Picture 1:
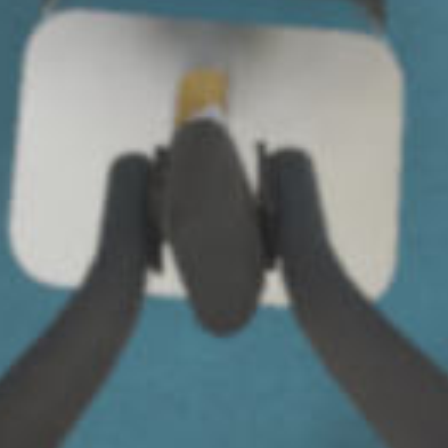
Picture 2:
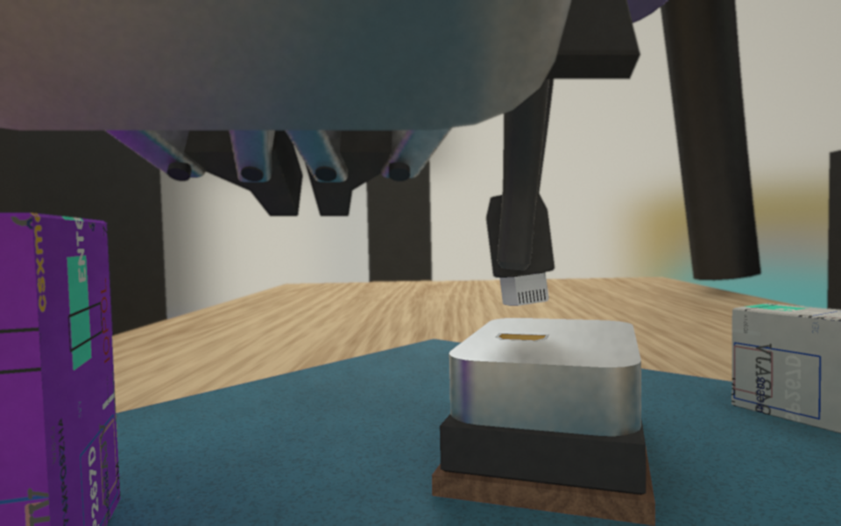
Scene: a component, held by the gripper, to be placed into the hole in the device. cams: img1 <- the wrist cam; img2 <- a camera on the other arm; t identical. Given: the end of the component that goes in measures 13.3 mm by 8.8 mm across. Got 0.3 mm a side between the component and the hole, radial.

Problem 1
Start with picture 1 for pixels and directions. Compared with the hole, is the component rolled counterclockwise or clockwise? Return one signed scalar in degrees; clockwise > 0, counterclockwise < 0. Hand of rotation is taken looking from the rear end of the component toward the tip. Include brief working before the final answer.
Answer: Across its tip, its midline runs from [188, 163] to [233, 140]
Matched to the hole, that would run from [185, 150] to [235, 154]
So it's rolled about 28° counterclockwise
Answer: -28
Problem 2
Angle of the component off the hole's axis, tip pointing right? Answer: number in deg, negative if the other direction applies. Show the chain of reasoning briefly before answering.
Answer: Tip at [210, 152]
30 mm back along its center line: [213, 257]
If it were straight, that would be at [212, 283]
The difference has a component of 1.3 px right
At about 7.16 px/mm, that's 1.3 / 7.16 = 0.2 mm
Its rear end leans asin(0.2 / 30) = 0° that way
Answer: 0
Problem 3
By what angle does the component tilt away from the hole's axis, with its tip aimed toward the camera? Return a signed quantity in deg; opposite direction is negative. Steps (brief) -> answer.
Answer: If it were straight, the component would be seen about 30° from end-on
It's seen about 23° from end-on
Its rear end leans 30 - 23 = 7° toward the camera, so its tip points away from the camera
Answer: -7
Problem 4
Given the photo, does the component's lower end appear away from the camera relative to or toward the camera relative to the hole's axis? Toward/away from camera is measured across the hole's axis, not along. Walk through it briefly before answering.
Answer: Picture 1: tip at [210, 152], hole at [200, 107]
Picture 2: tip at [527, 302], hole at [521, 337]
Let g be the gap along the axis, d the offset away from picture 1's camera, and s the offset to the right in picture 1
s ≈ 1.8 mm
In picture 1 it looks 6.6 mm out along the axis: 0.46 g + 0.89 d - 0.01 s = 6.6
In picture 2 it looks 10.6 mm out along the axis: 0.98 g - 0.01 d + 0.18 s = 10.6
Solving: g = 10.5 mm, d = 2.0 mm
Answer: away
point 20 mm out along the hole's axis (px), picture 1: [200, 174]
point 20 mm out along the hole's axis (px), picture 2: [520, 272]
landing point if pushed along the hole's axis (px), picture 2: [528, 336]
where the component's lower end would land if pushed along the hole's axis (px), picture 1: [210, 118]
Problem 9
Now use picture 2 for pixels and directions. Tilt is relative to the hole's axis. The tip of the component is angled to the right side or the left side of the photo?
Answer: It is angled to the right side.
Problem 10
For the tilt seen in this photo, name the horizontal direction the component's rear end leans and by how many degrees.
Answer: Left, 6°
